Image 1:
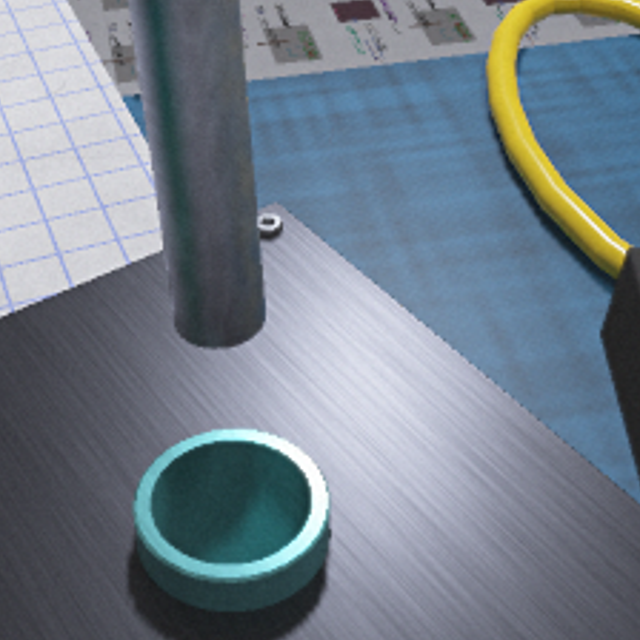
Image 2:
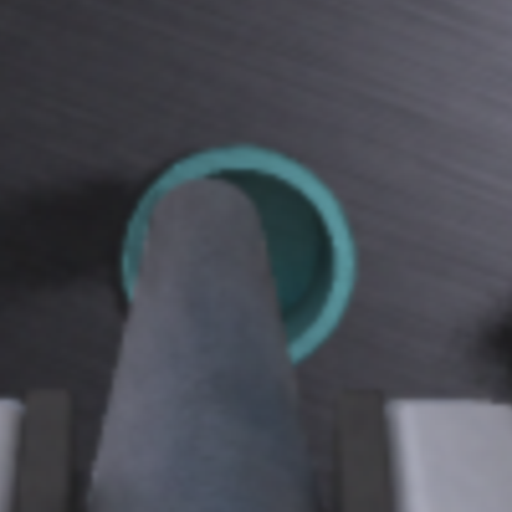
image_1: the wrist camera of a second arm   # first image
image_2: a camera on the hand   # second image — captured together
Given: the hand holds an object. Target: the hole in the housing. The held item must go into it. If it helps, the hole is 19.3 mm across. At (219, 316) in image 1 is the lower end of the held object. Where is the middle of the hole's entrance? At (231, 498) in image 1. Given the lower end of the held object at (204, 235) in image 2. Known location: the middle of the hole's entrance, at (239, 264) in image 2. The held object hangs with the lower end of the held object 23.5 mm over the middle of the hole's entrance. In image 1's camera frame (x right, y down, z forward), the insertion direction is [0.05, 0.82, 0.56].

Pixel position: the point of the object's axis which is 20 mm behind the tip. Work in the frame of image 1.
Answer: (203, 173)
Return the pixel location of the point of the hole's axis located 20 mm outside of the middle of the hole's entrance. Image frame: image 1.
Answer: (223, 375)
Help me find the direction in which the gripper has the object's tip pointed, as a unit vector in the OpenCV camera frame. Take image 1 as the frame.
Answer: [0.08, 0.80, 0.59]
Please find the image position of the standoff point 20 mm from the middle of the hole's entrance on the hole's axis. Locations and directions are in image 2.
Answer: (244, 280)
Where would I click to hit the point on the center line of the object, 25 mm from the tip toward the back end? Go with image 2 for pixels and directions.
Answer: (204, 270)
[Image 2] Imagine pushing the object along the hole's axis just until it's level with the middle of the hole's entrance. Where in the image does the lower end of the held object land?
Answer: (203, 220)
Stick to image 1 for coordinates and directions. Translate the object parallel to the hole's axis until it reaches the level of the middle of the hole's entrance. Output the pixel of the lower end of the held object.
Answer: (229, 462)
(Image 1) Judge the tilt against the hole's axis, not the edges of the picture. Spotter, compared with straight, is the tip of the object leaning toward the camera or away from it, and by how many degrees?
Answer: Away from the camera, 2°
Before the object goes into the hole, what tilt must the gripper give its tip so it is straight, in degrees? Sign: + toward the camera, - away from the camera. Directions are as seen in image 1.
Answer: +2°
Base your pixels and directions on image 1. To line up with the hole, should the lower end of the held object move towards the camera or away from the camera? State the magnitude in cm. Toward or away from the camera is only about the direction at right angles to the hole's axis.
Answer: 0.58 cm towards
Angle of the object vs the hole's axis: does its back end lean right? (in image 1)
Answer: no
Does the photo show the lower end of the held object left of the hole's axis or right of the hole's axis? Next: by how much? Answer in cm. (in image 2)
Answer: 0.37 cm left
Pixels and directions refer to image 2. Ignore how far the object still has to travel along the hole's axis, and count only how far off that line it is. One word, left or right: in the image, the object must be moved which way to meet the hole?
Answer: right
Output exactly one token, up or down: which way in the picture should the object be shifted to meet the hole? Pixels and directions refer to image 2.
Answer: down
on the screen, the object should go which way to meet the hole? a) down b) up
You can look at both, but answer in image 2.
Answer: a
